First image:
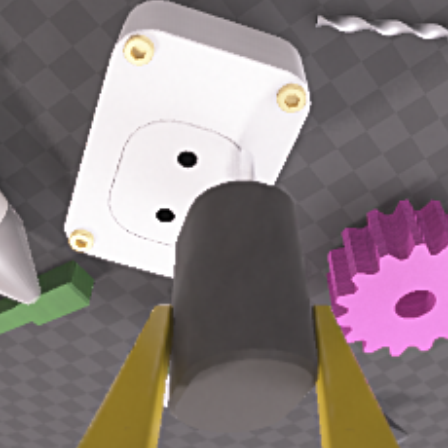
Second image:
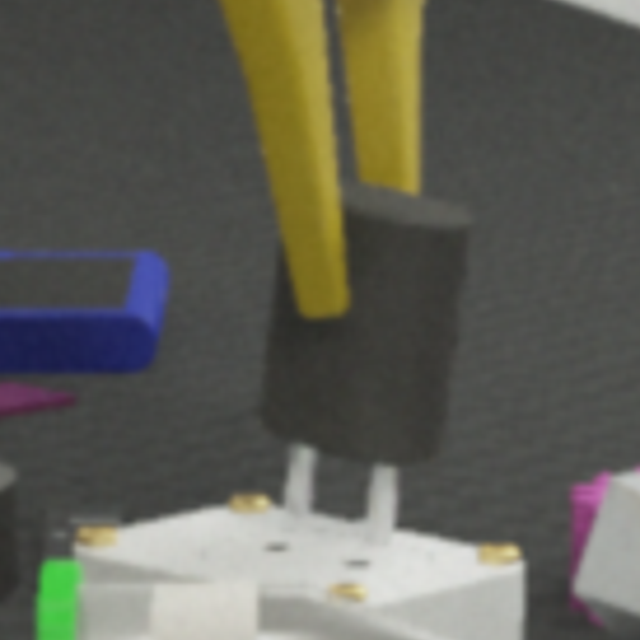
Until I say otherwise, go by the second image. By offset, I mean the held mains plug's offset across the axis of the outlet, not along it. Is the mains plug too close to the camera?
No.

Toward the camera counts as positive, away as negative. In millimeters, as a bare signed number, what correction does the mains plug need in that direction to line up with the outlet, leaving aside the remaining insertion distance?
13.8

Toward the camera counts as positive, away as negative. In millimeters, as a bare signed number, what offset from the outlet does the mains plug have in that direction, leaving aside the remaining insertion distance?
-13.8

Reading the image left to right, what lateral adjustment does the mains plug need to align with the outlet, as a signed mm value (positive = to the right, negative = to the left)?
-3.4 mm

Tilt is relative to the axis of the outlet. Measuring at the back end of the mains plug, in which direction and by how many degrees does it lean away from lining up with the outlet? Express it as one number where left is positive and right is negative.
-7°

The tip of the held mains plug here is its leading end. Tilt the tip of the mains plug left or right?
Right
